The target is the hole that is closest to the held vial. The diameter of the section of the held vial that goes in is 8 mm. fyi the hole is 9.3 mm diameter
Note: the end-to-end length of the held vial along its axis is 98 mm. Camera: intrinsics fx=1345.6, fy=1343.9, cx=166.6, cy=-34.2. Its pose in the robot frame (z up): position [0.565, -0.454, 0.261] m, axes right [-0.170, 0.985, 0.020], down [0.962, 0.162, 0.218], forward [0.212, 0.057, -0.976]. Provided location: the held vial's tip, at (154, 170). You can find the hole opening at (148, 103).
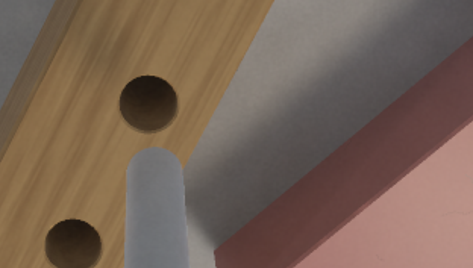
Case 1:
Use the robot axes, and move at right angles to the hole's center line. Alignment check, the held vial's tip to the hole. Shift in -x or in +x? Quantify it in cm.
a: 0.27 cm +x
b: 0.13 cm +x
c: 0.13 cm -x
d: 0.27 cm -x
d
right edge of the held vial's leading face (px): (179, 170)
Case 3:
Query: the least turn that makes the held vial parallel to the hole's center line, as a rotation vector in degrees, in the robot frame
[0, -1, 0]
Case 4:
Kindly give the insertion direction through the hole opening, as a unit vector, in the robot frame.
[0.00, 0.00, -1.00]
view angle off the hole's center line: 18.5 deg
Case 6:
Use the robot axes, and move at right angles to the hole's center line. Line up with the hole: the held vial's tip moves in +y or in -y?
-y
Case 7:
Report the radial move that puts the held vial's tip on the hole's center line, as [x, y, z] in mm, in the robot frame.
[-2.7, -1.2, 0.0]
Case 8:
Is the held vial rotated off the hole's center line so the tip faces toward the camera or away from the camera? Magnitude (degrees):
toward, 1.0 deg
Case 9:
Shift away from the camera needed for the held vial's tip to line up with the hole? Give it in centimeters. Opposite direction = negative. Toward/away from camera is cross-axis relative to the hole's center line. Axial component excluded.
-0.29
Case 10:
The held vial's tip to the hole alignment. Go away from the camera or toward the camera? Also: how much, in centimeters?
toward, 0.29 cm
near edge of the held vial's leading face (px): (154, 147)
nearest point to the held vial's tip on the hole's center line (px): (149, 152)
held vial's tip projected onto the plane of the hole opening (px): (153, 120)
